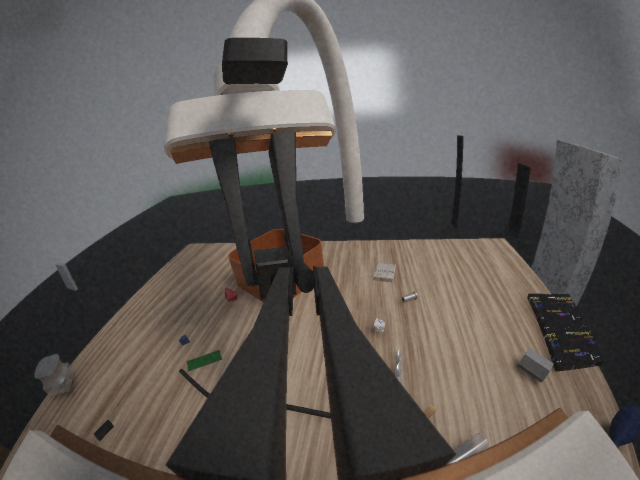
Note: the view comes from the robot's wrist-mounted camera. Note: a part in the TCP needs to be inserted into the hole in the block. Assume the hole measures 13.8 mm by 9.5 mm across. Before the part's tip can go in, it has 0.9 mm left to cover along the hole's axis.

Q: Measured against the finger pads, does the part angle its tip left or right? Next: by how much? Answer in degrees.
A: 13 deg left
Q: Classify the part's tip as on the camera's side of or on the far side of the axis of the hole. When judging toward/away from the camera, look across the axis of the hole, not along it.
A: Camera's side
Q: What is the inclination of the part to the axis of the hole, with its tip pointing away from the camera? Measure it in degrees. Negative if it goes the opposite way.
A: 7
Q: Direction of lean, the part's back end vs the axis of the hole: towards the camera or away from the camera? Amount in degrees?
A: 7 deg towards
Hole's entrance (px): (278, 282)
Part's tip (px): (294, 265)
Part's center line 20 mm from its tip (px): (301, 275)
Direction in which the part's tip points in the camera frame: [-0.29, -0.17, 0.94]
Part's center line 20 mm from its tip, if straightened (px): (302, 279)
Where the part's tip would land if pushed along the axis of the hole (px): (294, 265)
